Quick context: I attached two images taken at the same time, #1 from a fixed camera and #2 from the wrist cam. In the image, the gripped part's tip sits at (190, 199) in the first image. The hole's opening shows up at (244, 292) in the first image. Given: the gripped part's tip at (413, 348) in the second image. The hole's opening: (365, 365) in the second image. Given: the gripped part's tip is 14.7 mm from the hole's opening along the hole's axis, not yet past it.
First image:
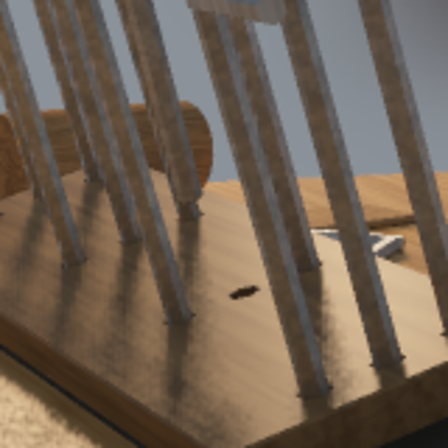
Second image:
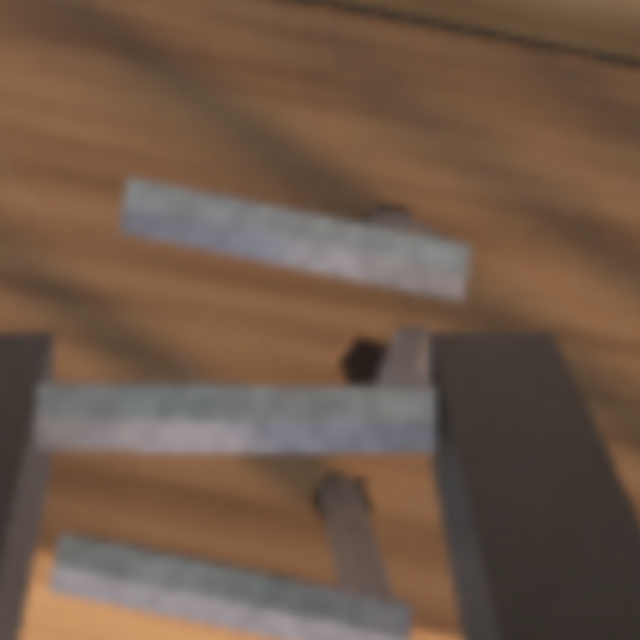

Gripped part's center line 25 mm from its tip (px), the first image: (146, 28)
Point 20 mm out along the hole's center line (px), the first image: (205, 158)
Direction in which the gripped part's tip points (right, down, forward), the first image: [0.26, 0.90, 0.35]
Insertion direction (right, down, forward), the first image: [0.28, 0.92, 0.28]
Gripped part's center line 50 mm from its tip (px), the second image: (400, 412)
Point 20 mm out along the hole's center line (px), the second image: (379, 391)
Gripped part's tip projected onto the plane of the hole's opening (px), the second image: (401, 332)
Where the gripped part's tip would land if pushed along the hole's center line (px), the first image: (219, 296)
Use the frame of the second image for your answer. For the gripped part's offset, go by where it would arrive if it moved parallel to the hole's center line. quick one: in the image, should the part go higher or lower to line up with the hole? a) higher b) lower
b
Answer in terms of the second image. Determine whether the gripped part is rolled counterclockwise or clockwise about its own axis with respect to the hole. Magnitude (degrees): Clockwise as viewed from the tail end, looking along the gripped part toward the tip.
Can't tell exactly from this view: somewhere between 3.0° counterclockwise and 34.0° counterclockwise. I'd look again from closer, or from another side.
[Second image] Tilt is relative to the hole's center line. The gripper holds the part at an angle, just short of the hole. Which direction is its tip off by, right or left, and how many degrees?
Right, 4.5 degrees
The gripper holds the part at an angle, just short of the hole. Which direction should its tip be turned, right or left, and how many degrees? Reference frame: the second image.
Left, 4.5 degrees
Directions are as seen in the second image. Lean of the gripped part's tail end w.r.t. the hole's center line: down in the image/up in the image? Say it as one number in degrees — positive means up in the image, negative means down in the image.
+1.0
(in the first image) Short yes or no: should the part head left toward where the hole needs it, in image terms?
No
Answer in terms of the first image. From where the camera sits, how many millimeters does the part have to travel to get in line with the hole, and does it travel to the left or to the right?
3 mm, to the right
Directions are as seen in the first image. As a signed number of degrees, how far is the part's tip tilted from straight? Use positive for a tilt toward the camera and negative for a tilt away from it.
-4.4°
